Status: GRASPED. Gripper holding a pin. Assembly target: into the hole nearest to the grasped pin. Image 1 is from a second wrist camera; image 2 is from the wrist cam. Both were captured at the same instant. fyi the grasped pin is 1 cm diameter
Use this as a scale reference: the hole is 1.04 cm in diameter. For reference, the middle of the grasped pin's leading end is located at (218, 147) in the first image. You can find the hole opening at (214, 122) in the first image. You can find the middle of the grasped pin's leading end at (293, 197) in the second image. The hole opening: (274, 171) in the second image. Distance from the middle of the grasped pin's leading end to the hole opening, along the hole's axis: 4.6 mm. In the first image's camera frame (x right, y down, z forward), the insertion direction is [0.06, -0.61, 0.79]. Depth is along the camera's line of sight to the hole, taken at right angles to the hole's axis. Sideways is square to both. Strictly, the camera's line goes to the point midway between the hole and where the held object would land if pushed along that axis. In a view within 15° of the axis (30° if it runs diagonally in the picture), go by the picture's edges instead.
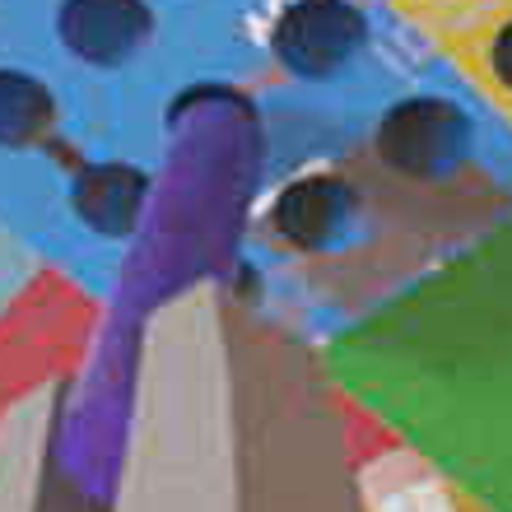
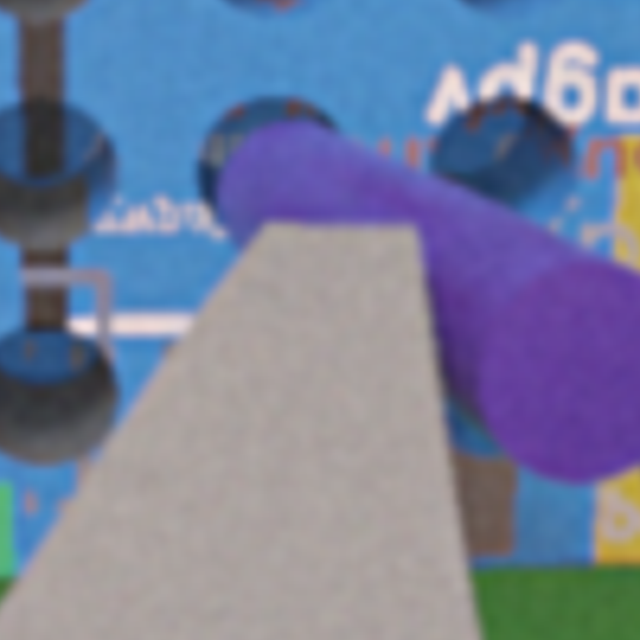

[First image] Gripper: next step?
Swing the pin's rear end 10° away from the camera, pivoting on its tip. Shift the pin 1.0 mm left. Then push it straight in.
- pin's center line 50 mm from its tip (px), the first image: (130, 424)
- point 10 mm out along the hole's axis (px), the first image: (199, 180)
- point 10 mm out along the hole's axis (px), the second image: (289, 210)
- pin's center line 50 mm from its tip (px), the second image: (558, 355)
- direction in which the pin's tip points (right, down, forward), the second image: [-0.20, -0.21, 0.96]
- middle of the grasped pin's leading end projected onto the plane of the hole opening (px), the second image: (286, 180)
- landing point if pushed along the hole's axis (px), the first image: (224, 122)
